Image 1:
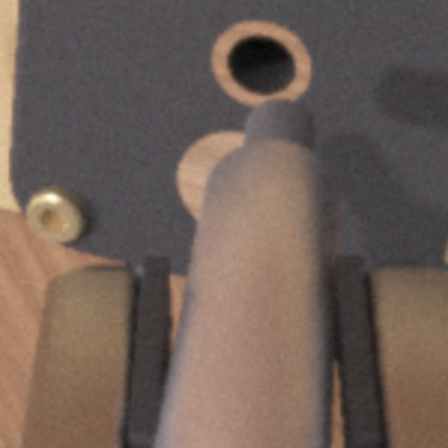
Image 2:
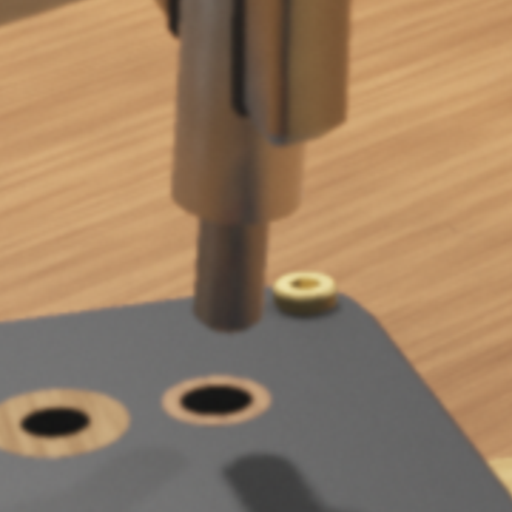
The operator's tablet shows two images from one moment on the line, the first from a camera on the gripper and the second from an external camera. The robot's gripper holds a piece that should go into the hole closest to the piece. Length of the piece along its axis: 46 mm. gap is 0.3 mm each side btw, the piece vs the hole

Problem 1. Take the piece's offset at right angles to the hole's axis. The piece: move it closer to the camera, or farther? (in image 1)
Farther

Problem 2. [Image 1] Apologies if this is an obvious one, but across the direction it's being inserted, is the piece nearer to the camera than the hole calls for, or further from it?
nearer

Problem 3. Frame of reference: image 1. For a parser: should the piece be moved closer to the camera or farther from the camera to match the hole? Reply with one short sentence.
It should be moved farther from the camera.

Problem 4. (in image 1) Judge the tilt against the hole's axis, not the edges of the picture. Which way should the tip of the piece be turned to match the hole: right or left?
Right

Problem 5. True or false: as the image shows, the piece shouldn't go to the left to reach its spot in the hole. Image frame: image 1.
False

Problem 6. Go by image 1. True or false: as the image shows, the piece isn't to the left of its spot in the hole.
True

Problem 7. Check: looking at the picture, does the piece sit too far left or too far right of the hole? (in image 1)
Too far right

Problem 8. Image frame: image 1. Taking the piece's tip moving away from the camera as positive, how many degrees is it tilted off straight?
5°

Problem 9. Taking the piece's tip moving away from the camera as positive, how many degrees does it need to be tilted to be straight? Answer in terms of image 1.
-5°

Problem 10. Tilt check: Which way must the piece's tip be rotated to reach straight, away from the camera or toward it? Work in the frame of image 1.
The tip must be rotated 5° toward the camera.
